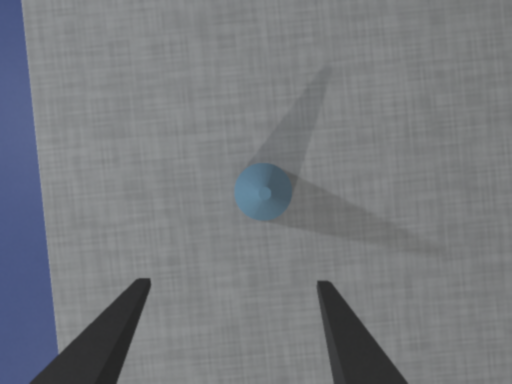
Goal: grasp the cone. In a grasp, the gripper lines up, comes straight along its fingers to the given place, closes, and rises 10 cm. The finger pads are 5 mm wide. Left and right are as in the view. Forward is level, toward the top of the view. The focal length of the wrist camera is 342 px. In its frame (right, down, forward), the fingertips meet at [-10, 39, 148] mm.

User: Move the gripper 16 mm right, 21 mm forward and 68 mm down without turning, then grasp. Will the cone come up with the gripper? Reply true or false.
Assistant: false
